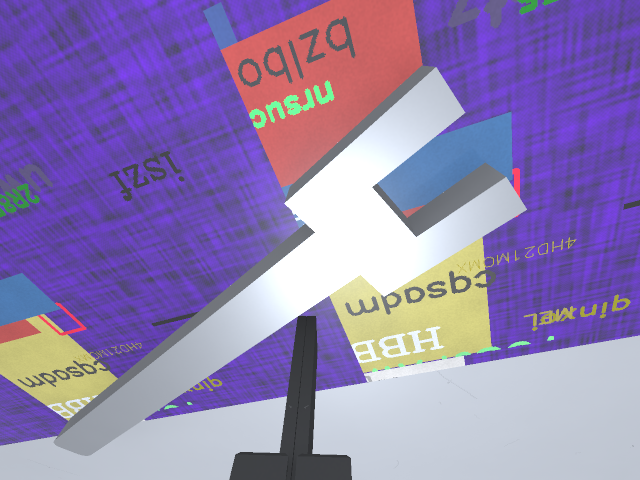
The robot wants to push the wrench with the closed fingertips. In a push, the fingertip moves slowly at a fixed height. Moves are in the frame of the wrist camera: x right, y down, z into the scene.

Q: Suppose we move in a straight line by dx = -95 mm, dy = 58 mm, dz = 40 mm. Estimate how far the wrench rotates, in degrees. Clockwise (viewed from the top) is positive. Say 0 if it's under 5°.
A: 0
